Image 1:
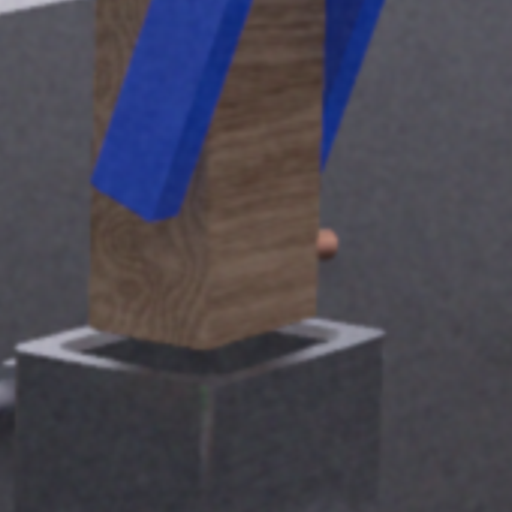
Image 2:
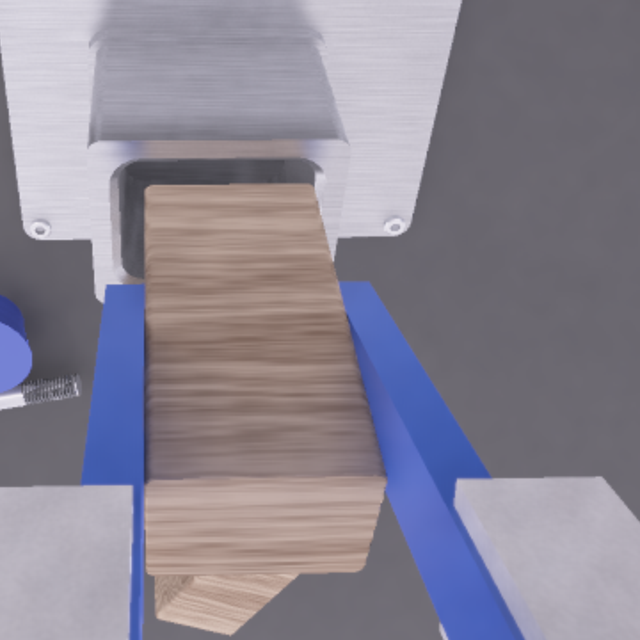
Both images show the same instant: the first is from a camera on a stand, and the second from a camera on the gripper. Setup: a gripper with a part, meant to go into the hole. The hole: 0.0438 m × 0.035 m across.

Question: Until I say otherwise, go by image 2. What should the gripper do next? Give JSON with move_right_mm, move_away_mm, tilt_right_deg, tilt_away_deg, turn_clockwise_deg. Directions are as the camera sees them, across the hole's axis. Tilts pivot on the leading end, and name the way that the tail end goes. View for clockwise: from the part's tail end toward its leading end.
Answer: {"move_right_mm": -2.4, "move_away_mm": 1.2, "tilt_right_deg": 0, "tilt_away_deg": 0, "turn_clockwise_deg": 0}
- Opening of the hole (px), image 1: (204, 339)
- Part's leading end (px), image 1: (204, 322)
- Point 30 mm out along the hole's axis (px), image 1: (208, 184)
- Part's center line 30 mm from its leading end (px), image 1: (208, 165)
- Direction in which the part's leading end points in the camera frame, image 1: [-0.04, 1.00, 0.09]
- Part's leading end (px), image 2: (227, 233)
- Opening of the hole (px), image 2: (215, 227)
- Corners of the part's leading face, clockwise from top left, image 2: (144, 184), (315, 183), (302, 278), (145, 280)
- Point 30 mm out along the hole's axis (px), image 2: (224, 322)
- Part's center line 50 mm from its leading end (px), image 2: (247, 412)
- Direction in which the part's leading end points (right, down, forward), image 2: [-0.03, -0.62, 0.78]
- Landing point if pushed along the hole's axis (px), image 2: (226, 222)
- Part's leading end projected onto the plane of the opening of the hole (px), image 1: (203, 343)
